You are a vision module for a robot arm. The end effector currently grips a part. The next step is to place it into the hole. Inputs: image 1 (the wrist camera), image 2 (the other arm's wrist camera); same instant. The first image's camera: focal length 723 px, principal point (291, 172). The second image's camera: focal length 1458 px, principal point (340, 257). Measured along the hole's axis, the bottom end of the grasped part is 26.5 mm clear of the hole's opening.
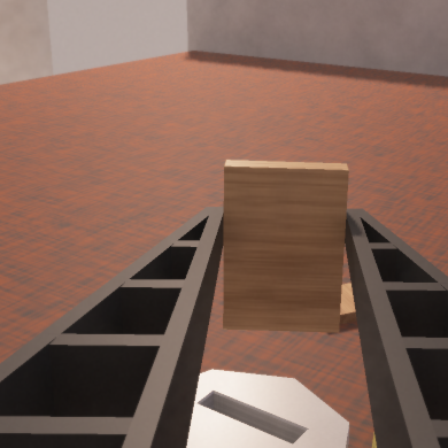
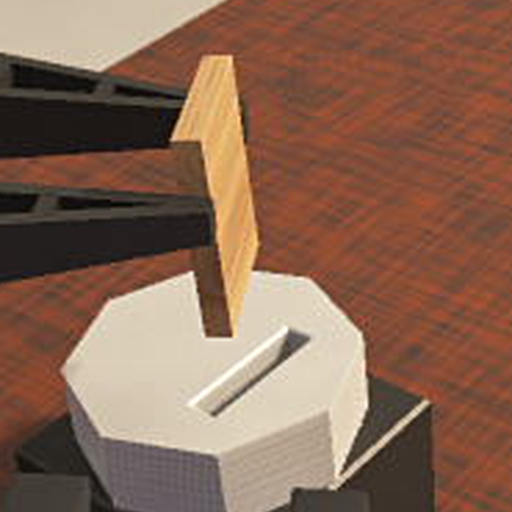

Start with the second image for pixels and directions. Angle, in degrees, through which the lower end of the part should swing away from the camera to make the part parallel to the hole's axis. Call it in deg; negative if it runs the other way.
-1
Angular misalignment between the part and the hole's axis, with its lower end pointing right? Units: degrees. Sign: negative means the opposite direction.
1
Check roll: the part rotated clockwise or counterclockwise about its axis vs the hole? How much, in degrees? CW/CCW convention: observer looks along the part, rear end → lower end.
Counterclockwise, 32 degrees
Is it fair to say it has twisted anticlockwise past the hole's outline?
Yes
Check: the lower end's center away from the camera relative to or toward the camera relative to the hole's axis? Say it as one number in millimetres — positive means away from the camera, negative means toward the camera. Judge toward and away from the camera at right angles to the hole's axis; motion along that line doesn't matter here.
-7.5
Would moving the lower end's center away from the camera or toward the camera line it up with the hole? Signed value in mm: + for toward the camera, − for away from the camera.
-7.5
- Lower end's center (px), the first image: (281, 326)
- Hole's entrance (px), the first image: (251, 415)
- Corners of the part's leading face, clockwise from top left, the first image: (224, 319), (337, 322), (339, 333), (223, 329)
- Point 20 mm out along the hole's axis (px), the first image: (250, 348)
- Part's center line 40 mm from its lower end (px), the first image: (286, 176)
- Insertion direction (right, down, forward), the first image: [-0.01, 0.95, 0.30]
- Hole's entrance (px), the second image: (252, 370)
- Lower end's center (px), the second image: (232, 289)
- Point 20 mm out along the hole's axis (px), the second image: (242, 292)
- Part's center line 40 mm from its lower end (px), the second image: (204, 110)
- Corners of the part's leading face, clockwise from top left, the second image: (232, 245), (258, 245), (233, 337), (205, 337)
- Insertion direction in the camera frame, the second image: [0.07, 0.82, 0.58]
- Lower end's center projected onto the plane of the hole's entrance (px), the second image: (247, 394)
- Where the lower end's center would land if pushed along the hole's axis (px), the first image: (280, 415)
